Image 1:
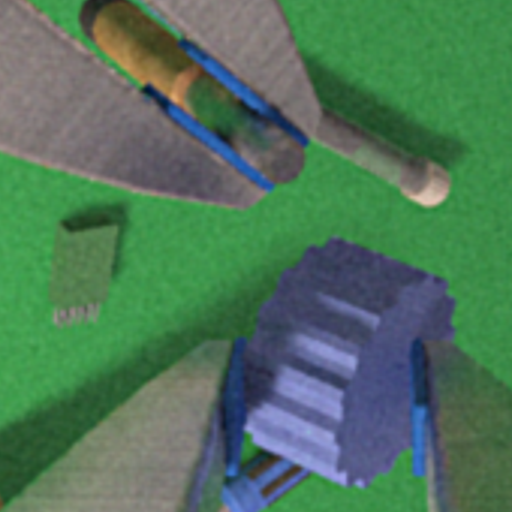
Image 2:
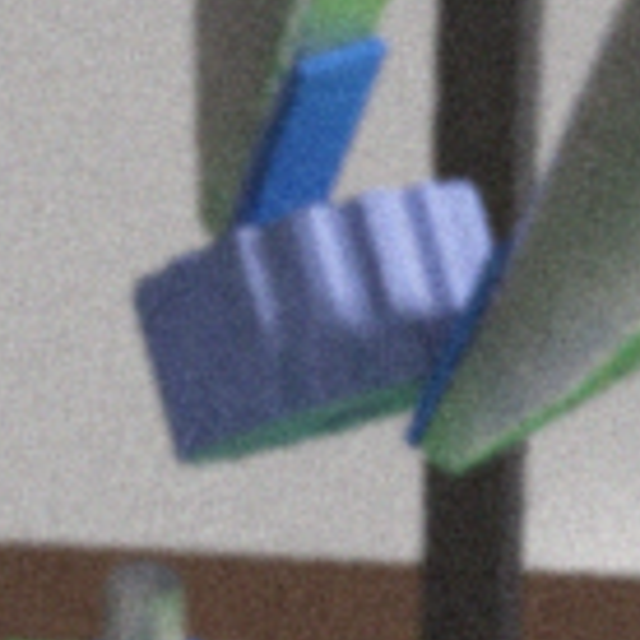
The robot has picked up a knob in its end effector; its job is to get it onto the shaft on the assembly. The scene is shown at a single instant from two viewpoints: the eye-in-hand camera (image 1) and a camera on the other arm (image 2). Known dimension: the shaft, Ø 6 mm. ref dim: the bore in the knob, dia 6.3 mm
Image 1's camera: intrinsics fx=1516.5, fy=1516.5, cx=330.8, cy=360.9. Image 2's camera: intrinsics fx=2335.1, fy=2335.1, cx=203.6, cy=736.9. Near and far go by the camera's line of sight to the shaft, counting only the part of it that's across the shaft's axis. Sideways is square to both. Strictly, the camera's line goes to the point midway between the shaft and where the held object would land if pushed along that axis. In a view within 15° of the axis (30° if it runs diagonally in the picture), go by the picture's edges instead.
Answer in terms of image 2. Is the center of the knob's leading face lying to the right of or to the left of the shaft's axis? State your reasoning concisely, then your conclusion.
Leading end at (349,415), shaft at (143,572)
Gap along the axis ≈ 7.7 mm
Pushed straight on, it lands at (346,504)
Its miss has a component of 202.1 px to the right
Scale that way ≈ 12.71 px/mm
Offset = 202.1 / 12.71 = 15.9 mm
So: right

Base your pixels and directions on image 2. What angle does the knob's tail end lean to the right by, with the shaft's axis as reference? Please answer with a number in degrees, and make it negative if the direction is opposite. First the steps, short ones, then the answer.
Leading end at (349,415)
10 mm back along its center line: (315,294)
If it were straight, that would be at (353,293)
The difference has a component of 36.3 px to the left
At about 12.71 px/mm, that's 36.3 / 12.71 = 2.9 mm
Its tail end leans asin(2.9 / 10) = 17° that way, so its leading end points to the right
So: -17

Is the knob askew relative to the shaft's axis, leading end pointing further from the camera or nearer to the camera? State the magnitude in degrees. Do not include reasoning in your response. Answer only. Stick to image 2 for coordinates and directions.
nearer, 26 deg

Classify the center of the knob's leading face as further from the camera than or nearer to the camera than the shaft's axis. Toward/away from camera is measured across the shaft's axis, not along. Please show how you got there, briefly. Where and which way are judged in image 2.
Image 2: leading end at (349,415), shaft at (143,572)
Image 1: leading end at (303,342), shaft at (287,164)
Let g be the gap along the axis, d the offset away from image 2's camera, and s the offset to the right in image 2
s ≈ 15.9 mm
In image 2 it looks 12.3 mm out along the axis: 0.92 g + 0.4 d - 0.02 s = 12.3
In image 1 it looks 15.7 mm out along the axis: 0.54 g + 0.84 d - 0.02 s = 15.7
Solving: g = 7.5 mm, d = 14.2 mm
So: further

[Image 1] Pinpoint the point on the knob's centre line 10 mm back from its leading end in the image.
(369,370)

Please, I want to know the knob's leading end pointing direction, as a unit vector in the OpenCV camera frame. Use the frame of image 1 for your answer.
[-0.83, -0.36, 0.43]

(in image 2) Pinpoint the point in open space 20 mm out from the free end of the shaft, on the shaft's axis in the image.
(140,317)

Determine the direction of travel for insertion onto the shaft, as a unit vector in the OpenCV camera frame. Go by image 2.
[0.00, 0.89, 0.46]

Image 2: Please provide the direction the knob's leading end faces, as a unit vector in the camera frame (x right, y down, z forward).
[0.27, 0.96, 0.02]

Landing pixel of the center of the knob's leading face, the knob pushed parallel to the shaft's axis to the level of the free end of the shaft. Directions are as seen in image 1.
(278,317)
